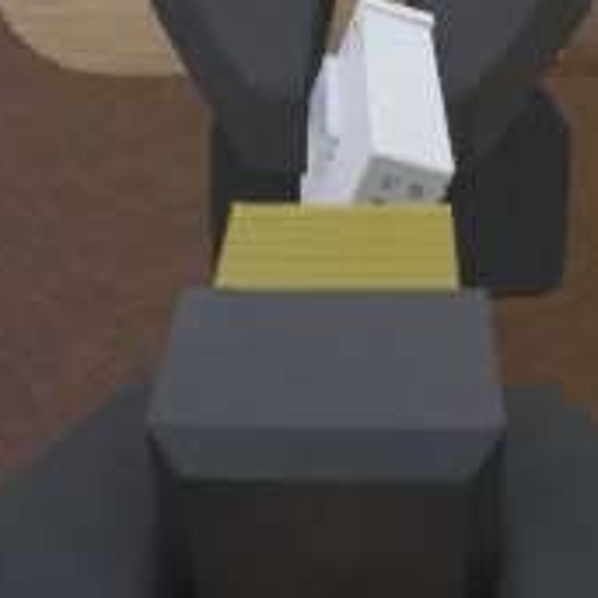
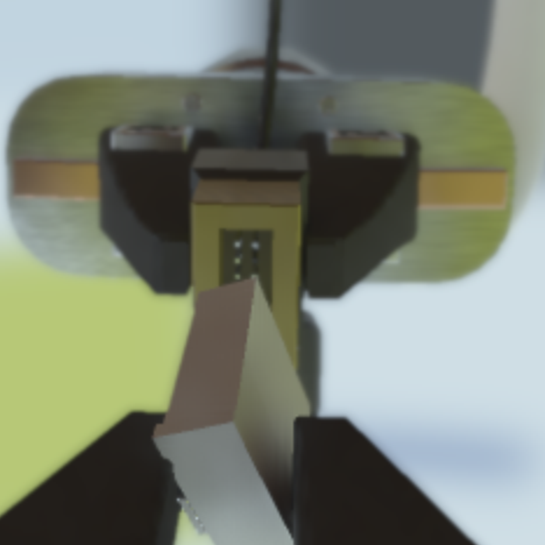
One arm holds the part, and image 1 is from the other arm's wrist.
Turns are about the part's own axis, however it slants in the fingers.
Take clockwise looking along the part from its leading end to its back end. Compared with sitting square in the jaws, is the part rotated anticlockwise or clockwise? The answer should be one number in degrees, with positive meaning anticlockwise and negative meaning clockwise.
-20

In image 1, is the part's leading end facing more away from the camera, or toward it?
Toward

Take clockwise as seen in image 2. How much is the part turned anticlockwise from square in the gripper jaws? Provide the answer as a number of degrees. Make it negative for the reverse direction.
20

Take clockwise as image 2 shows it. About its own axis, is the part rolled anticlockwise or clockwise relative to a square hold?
Anticlockwise

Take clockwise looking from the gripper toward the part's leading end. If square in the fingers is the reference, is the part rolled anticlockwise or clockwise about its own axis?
Anticlockwise
